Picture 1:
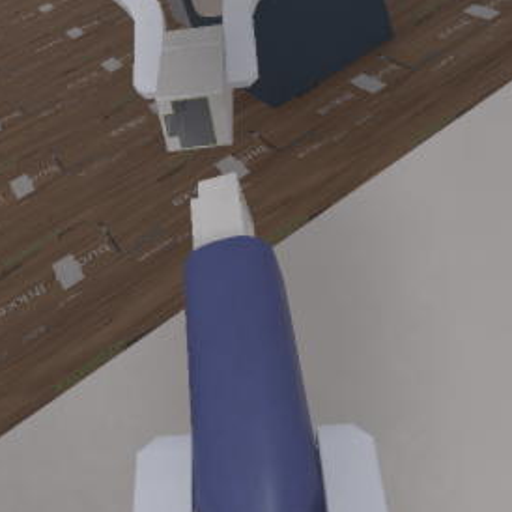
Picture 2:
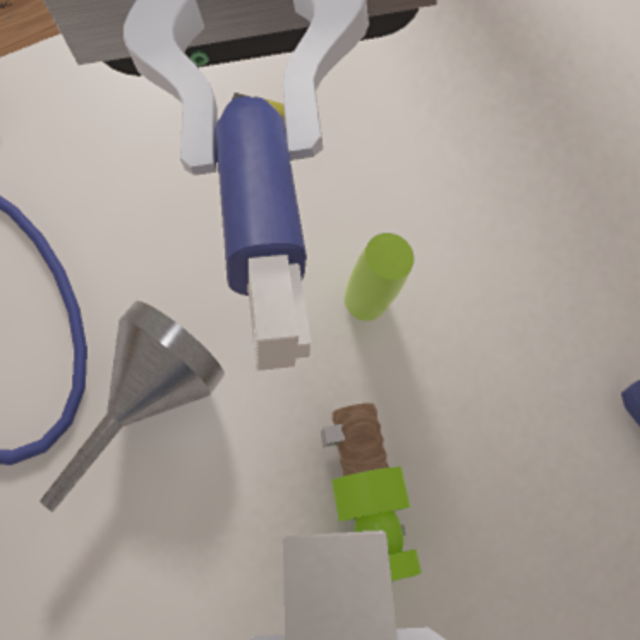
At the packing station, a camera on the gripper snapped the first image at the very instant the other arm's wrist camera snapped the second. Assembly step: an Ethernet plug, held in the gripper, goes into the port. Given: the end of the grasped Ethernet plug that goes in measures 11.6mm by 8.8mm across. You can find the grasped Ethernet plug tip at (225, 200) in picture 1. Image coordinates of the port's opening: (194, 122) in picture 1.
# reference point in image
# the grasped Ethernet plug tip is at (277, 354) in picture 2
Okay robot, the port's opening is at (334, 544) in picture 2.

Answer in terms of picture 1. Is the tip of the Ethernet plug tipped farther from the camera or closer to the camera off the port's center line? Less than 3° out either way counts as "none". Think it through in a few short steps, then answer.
If it were straight, the Ethernet plug would be seen about 47° from end-on
It's seen about 46° from end-on
Its tail end leans 47 - 46 = 1° closer to the camera, so its tip points farther from the camera
Answer: none

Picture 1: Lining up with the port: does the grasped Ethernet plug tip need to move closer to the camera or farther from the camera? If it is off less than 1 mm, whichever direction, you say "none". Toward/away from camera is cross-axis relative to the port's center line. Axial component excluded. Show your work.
Picture 1: tip at (225, 200), port at (194, 122)
Picture 2: tip at (277, 354), port at (334, 544)
Let g be the gap along the axis, d the offset away from picture 1's camera, and s the offset to the right in picture 1
s ≈ 6.3 mm
In picture 1 it looks 12.4 mm out along the axis: 0.67 g + 0.74 d - 0.02 s = 12.4
In picture 2 it looks 26.5 mm out along the axis: 0.98 g - 0.18 d - 0.03 s = 26.5
Solving: g = 26.0 mm, d = -6.6 mm
Answer: Farther

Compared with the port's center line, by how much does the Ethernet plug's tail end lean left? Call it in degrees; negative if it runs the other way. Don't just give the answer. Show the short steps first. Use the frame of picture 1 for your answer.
Tip at (225, 200)
30 mm back along its center line: (246, 371)
If it were straight, that would be at (224, 376)
The difference has a component of 21.4 px right
At about 7.4 px/mm, that's 21.4 / 7.4 = 2.9 mm
Its tail end leans asin(2.9 / 30) = 6° that way, so its tip points left
Answer: -6
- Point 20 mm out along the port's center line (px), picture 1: (189, 199)
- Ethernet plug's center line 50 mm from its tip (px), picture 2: (248, 125)
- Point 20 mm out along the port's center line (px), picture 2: (325, 401)
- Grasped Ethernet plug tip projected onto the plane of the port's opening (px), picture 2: (280, 538)
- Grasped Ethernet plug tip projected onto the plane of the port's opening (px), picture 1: (225, 98)

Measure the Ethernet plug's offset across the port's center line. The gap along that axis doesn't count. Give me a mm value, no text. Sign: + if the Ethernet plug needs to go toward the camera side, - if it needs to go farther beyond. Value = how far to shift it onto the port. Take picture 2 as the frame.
-5.0

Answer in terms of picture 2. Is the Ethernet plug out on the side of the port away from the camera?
No

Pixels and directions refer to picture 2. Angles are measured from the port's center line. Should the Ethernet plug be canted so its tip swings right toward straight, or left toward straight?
Left

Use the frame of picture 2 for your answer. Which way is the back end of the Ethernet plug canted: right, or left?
It's canted left.
